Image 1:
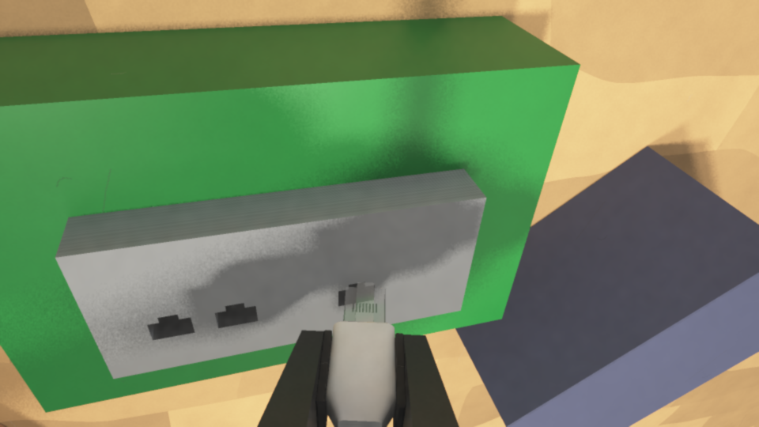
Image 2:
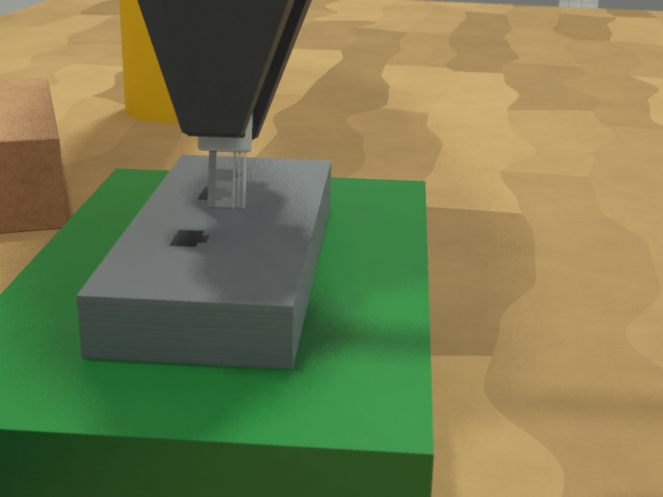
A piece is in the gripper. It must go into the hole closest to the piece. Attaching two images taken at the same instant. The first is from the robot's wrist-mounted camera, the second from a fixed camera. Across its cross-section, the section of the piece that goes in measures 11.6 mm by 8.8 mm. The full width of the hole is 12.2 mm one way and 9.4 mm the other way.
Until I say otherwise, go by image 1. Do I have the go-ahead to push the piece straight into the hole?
No. Swing the piece's back end 16.5 degrees to the right and 4.1 degrees further from the camera, pivoting on its tip. Move the piece 2.7 mm to the left and 9.9 mm further from the camera. Then guide it straight in.
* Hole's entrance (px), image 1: (356, 295)
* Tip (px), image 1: (365, 294)
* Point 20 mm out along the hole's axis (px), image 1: (373, 344)
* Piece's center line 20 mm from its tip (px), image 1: (363, 350)
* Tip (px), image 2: (223, 207)
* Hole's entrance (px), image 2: (187, 238)
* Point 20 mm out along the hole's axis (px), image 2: (184, 167)
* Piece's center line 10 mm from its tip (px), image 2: (224, 170)
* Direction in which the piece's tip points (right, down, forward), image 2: [-0.03, 1.00, 0.09]
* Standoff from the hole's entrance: 9.4 mm
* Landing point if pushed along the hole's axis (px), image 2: (224, 240)
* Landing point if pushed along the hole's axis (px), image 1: (357, 273)
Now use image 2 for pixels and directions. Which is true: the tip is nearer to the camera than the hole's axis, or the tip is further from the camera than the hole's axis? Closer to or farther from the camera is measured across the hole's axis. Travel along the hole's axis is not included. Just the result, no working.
Nearer
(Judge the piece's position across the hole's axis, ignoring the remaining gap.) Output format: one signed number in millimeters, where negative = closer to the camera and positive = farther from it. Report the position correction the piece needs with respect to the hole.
2.1
